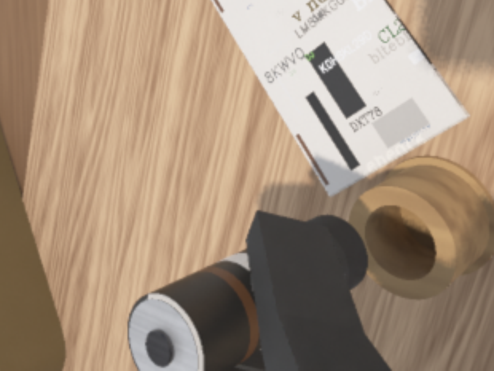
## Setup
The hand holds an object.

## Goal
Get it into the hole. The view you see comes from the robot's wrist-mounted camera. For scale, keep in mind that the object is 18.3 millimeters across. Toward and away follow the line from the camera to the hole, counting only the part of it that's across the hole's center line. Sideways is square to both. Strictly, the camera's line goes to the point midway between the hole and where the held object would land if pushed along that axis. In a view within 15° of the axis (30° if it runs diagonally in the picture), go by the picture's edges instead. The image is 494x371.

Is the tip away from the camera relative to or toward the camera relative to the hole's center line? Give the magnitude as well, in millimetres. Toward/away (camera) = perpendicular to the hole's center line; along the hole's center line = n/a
Away, 8 mm
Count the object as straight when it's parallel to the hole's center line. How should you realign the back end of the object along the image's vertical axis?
Tilt it down
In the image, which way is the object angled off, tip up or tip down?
Tip down
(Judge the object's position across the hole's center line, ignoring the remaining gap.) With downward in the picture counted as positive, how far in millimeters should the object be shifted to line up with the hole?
+7 mm
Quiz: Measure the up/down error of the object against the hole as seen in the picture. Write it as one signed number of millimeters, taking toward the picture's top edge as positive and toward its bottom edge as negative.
+7 mm
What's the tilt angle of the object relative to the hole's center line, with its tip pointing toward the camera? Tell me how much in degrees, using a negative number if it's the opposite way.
-5
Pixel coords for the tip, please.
[334, 251]
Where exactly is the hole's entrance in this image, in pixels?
[399, 242]
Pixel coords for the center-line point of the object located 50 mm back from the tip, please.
[212, 318]
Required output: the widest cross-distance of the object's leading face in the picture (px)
80 px
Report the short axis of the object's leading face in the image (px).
61 px
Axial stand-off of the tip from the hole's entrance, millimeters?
13 mm
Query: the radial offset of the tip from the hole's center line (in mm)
11 mm
